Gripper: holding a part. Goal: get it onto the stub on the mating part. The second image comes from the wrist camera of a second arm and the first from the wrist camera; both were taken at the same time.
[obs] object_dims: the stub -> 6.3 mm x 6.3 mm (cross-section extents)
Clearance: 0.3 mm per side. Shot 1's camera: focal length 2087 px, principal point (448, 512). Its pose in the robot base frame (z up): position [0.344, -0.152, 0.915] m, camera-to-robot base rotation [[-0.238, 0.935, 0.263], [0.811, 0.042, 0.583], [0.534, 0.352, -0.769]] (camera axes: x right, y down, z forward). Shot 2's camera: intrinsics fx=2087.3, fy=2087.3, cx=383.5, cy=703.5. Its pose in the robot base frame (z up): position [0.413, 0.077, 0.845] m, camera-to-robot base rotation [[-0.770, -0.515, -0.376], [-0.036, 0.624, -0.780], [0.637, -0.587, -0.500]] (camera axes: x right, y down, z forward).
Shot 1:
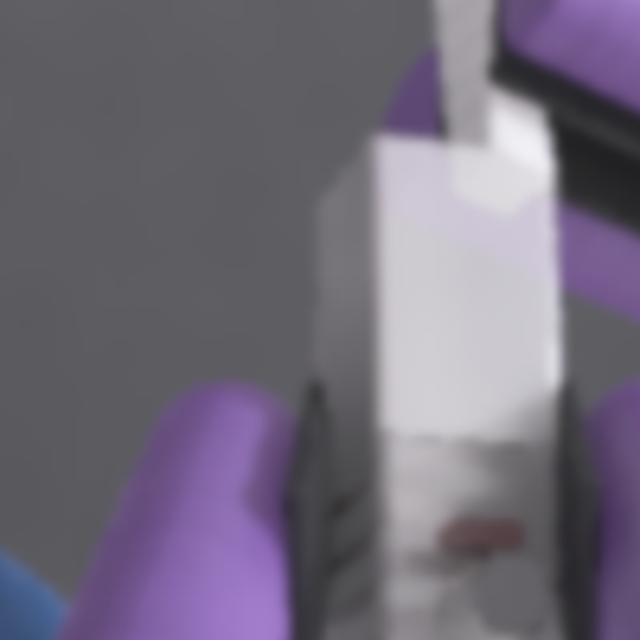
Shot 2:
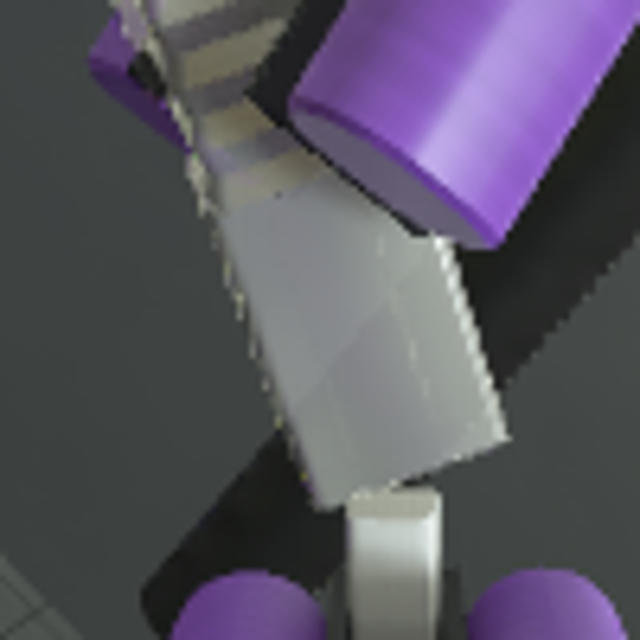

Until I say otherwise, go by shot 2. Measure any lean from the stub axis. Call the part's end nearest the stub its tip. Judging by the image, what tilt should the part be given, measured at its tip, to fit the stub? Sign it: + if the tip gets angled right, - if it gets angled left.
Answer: -15.3°

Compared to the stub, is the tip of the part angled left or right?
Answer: Right.

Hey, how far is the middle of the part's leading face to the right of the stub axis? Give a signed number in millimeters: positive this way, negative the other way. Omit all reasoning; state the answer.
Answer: 0

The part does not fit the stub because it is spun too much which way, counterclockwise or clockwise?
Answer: counterclockwise

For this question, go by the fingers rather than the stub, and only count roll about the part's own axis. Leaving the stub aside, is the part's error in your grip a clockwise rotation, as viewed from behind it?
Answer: Yes

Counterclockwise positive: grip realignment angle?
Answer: +19.6°

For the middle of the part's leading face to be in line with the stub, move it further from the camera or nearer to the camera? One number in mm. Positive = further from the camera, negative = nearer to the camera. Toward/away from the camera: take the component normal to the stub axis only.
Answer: -7

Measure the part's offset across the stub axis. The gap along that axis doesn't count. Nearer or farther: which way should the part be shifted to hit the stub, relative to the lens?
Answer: Nearer

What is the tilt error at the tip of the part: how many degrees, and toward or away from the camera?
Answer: 6.0° away from the camera

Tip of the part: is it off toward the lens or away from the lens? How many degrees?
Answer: Away from the lens, 6.0°

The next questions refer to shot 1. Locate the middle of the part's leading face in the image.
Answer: (431, 182)

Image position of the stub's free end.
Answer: (501, 183)

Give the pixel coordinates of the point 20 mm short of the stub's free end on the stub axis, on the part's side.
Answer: (523, 388)

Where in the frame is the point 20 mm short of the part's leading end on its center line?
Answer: (437, 425)

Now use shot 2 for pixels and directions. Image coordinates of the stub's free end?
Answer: (392, 503)

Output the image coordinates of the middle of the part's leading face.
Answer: (394, 440)

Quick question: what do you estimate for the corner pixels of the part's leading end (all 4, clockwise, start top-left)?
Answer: (284, 437), (464, 370), (512, 442), (317, 515)

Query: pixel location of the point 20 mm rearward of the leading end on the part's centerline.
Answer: (311, 193)

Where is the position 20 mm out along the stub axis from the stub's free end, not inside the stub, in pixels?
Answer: (383, 231)

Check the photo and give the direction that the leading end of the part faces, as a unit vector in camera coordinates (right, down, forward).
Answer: [0.29, 0.80, 0.52]

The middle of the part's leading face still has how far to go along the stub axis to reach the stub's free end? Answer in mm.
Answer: 2 mm

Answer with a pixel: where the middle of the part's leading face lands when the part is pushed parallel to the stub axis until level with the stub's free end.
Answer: (395, 470)

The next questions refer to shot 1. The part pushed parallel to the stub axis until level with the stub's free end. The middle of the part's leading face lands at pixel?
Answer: (429, 158)

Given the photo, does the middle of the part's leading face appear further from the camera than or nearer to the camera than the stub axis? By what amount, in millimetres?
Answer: 4 mm nearer
